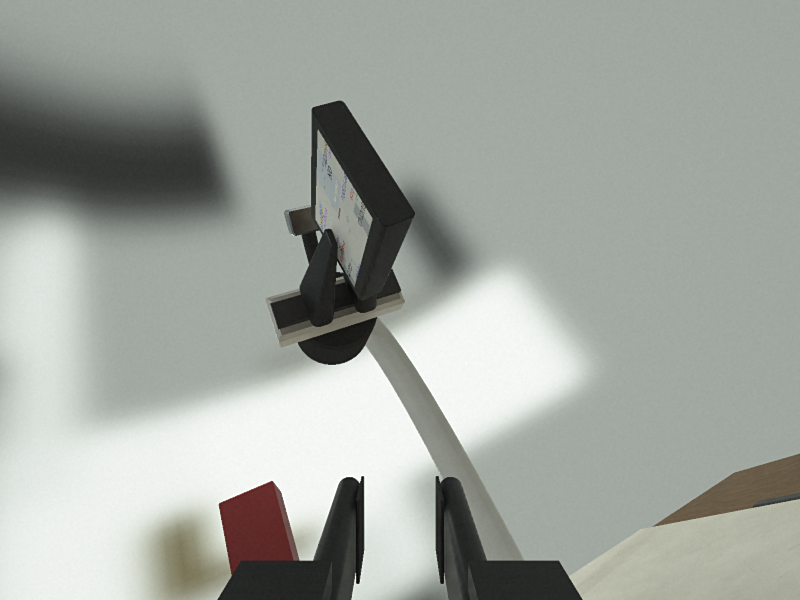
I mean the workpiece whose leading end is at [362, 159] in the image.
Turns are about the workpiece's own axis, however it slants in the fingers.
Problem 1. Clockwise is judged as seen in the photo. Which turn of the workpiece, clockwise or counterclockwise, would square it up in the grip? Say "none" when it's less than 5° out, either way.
Clockwise
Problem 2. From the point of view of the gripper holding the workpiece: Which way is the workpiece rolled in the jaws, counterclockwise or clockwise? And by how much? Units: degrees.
Clockwise, 8°
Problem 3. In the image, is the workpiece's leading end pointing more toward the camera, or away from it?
Toward
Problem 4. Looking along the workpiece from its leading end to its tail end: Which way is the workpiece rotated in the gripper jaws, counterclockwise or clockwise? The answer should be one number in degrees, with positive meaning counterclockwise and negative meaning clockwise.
8
